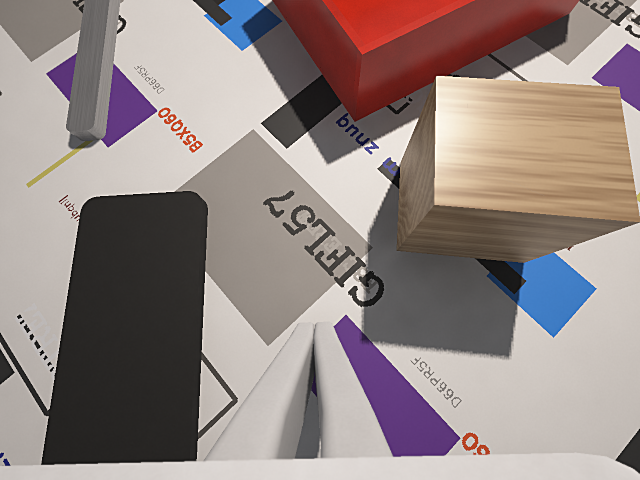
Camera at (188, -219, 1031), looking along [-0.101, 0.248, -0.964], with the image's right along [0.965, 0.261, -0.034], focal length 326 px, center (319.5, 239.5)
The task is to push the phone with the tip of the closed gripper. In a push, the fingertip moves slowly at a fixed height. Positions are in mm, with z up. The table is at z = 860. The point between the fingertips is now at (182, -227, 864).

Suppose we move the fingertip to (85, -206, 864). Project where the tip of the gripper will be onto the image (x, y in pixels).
(150, 253)

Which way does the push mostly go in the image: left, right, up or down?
left

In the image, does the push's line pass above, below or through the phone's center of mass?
Above it

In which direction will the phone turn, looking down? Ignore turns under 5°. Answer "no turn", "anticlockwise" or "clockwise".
anticlockwise

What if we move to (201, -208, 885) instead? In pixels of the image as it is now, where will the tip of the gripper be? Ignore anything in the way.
(366, 311)
